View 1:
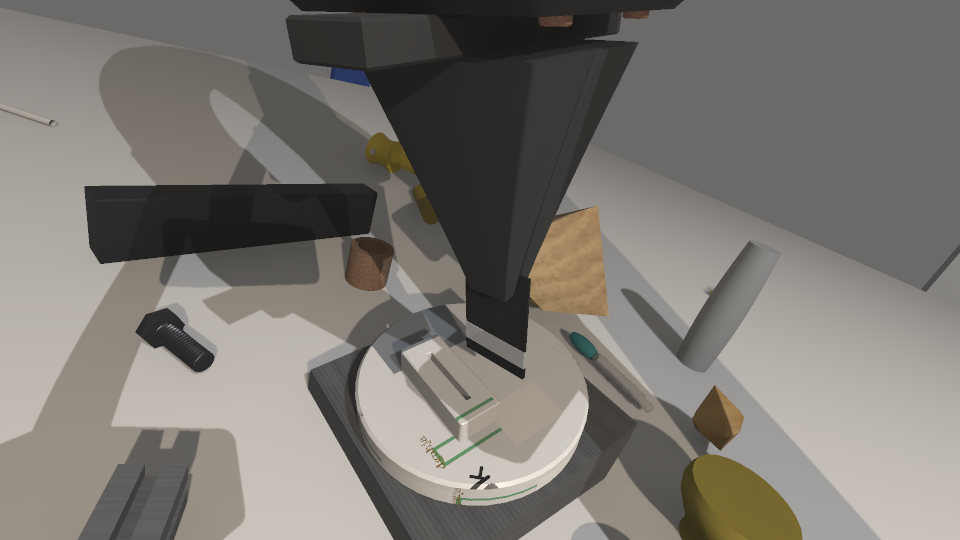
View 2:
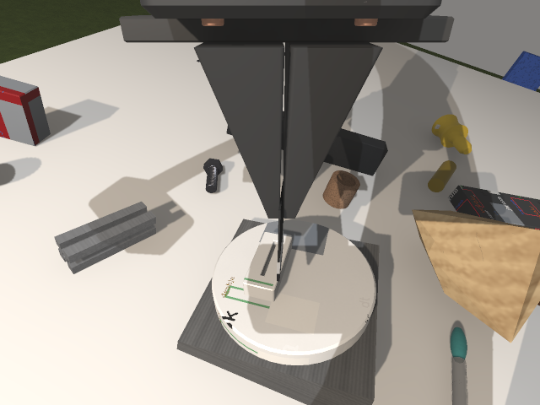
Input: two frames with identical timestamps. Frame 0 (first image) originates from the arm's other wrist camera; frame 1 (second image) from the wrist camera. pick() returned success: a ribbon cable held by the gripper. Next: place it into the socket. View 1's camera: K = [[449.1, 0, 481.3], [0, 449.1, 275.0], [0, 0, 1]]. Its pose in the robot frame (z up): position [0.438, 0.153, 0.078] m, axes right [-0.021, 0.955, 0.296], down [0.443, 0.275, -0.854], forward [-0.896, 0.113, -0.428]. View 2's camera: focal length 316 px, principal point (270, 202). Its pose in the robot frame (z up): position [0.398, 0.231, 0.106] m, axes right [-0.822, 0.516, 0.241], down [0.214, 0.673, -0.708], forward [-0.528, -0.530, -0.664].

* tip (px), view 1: (494, 361)
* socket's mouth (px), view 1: (448, 374)
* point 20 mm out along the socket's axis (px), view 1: (451, 328)
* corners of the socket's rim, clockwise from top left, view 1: (426, 353), (431, 351), (471, 396), (466, 399)
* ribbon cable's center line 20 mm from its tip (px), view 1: (495, 307)
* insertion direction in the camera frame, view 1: [-0.10, 0.80, 0.59]
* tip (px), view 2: (280, 262)
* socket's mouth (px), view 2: (269, 257)
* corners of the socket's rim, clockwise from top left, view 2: (273, 240), (277, 241), (264, 275), (260, 274)
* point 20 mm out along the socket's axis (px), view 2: (268, 227)
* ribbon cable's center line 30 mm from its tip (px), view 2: (281, 203)
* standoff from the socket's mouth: 12 mm
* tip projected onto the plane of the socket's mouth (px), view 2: (279, 279)
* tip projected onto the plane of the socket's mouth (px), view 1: (490, 386)

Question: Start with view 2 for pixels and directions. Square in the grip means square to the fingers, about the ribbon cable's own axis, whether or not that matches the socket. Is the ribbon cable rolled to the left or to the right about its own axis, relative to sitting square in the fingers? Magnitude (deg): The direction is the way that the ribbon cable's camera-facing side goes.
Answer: left, 6 deg

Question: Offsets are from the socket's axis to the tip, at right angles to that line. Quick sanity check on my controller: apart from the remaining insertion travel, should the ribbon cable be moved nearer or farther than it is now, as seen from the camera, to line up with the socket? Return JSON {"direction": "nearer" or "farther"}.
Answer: {"direction": "farther"}

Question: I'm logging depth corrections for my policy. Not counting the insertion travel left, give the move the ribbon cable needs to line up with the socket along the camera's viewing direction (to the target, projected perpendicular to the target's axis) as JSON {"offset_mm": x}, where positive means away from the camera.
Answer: {"offset_mm": 13}

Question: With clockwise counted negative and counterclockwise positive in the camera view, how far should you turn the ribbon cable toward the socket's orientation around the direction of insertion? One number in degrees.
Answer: -11°

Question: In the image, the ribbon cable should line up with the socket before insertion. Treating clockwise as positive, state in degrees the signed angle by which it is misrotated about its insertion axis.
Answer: -11°

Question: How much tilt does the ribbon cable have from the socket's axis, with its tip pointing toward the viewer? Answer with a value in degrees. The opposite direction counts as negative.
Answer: +7

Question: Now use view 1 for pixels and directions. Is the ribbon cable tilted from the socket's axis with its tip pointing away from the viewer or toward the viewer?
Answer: toward

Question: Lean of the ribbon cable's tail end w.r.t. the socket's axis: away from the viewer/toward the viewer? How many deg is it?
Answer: away, 4 deg
